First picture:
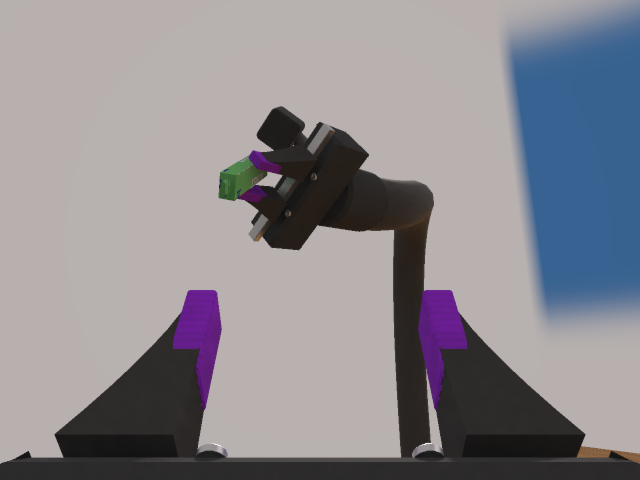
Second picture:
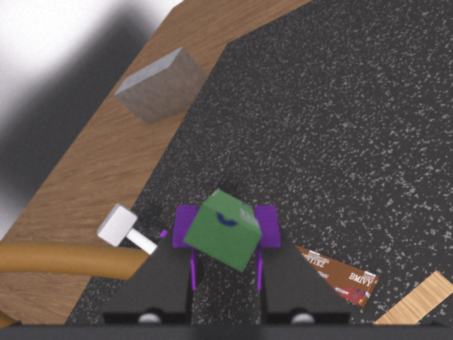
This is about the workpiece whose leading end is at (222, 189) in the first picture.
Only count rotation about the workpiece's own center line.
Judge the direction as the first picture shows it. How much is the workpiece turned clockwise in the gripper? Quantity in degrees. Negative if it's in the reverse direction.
-27
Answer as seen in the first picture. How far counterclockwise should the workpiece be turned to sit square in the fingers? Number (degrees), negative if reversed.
-27
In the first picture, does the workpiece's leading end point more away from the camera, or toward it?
toward
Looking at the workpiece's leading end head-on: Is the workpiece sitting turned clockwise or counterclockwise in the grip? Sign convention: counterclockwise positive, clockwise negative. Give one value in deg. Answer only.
+27
